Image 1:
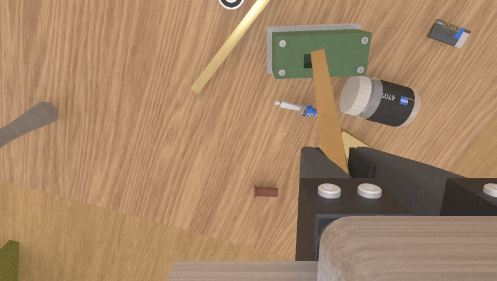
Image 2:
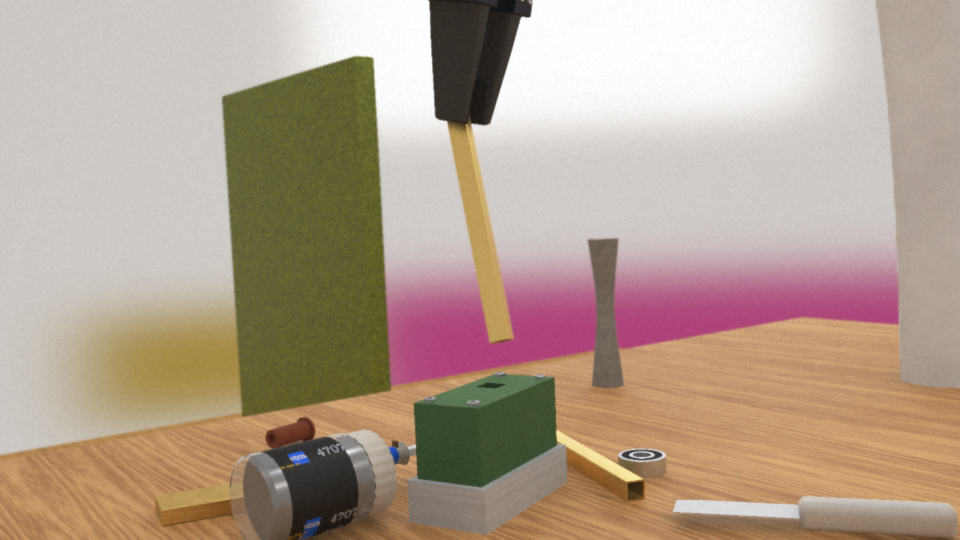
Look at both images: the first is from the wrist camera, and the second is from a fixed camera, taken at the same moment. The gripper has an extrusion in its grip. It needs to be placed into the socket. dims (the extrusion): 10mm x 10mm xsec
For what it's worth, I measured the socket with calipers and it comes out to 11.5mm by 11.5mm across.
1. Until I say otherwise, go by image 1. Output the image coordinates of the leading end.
x=318, y=56

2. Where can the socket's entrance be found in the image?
x=310, y=61

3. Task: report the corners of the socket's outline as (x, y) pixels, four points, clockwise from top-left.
x=304, y=54, x=318, y=53, x=317, y=67, x=303, y=68

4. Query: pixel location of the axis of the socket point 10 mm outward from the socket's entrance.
x=313, y=63

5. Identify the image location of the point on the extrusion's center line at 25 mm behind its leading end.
x=320, y=72

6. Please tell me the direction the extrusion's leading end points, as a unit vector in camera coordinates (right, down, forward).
[0.12, -0.65, 0.75]

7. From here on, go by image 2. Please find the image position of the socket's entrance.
x=491, y=385

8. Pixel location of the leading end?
x=501, y=340

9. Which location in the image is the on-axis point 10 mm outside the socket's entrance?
x=490, y=365

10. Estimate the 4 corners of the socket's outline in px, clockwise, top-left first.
x=475, y=387, x=486, y=382, x=507, y=384, x=495, y=388

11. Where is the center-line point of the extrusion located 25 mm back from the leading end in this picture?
x=492, y=290

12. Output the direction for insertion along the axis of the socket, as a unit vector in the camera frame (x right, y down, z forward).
[0.04, 1.00, 0.08]

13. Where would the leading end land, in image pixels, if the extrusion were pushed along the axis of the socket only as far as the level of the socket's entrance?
x=503, y=386

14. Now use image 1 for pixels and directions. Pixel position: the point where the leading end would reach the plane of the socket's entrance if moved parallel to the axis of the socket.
x=311, y=51

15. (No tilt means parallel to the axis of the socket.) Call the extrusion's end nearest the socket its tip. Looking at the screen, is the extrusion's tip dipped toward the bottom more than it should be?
No

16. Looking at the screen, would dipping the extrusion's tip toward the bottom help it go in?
Yes

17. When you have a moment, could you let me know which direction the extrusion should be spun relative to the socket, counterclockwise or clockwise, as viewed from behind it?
Clockwise

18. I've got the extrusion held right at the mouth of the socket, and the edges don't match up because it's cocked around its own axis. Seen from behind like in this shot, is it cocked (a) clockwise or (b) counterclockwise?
b

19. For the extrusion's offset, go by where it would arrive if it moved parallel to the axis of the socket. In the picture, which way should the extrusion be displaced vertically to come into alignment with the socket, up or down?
Down

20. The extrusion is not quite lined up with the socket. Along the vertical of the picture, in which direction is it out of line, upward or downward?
Upward

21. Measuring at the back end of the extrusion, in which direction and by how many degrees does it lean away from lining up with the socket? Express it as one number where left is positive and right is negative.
+7.2°

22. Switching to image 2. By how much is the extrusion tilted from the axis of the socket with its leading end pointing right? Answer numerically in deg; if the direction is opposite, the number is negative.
8.6
